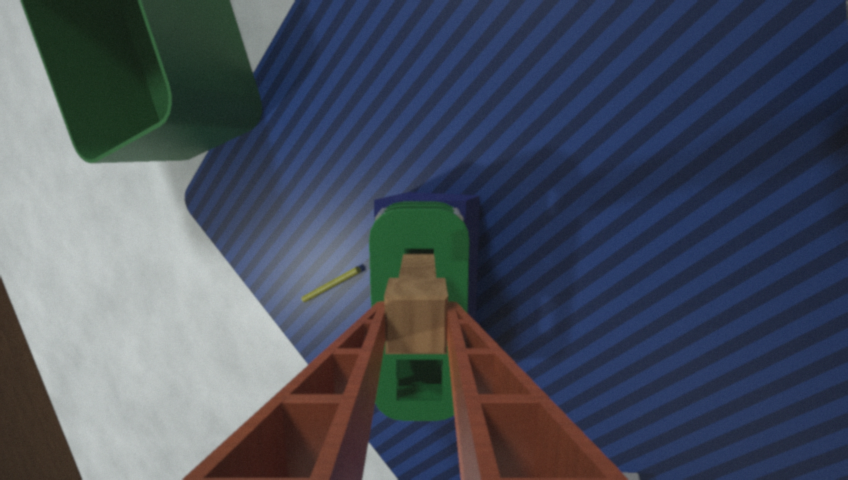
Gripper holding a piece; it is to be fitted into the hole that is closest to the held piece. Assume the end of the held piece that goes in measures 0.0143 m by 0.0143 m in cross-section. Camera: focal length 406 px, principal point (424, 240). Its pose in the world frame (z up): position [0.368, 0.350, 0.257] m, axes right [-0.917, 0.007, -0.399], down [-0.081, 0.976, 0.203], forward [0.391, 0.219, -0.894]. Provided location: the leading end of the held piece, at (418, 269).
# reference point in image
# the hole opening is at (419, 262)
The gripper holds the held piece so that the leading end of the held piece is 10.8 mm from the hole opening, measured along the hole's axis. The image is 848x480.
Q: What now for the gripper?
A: It's lined up and straight, so slide it straight in.
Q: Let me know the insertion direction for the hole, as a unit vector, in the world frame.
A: [0.39, 0.00, -0.92]
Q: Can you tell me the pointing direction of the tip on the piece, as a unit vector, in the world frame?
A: [0.40, 0.00, -0.92]
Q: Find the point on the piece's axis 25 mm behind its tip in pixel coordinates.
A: (417, 286)
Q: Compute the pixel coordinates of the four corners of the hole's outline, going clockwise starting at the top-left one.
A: (404, 248), (433, 248), (433, 276), (404, 276)
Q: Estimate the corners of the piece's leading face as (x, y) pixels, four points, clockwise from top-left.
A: (403, 254), (433, 254), (433, 283), (403, 283)
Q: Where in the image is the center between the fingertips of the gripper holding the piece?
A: (416, 312)
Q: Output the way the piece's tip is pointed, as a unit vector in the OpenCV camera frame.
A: [0.00, -0.22, 0.98]
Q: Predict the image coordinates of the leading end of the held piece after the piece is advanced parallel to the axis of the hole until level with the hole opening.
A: (419, 262)
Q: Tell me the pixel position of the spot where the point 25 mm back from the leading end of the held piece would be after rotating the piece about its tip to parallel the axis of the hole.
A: (417, 286)
